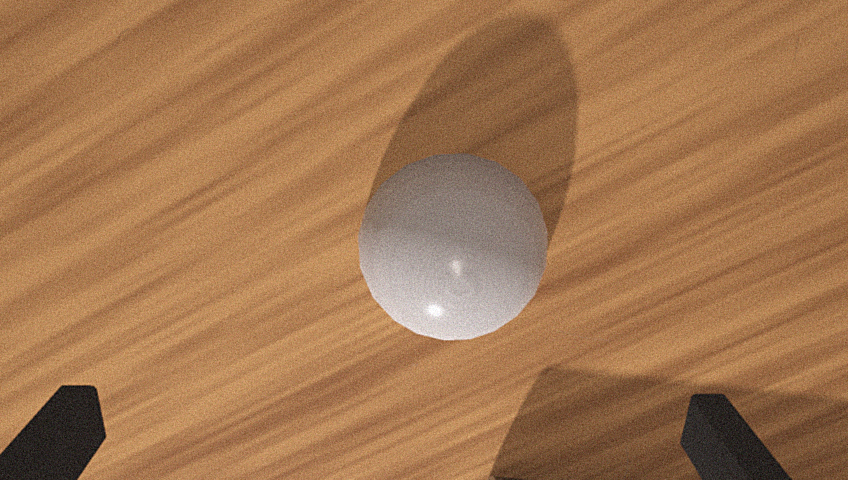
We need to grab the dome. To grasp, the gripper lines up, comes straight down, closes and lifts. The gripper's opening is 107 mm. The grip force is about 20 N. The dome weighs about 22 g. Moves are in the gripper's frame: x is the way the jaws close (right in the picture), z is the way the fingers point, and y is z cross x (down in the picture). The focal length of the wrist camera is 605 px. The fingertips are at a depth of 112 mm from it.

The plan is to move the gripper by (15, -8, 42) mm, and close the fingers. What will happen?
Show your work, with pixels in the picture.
Open fingertips: (240, 272) and (676, 281)
Their height above the table: 21 mm
Way in: clear.
The fingers overlap it by 5 mm from their tips.
They meet a corner or a slope.
That's too steep for friction to hold.
Answer: It slips out of the fingers as they lift.
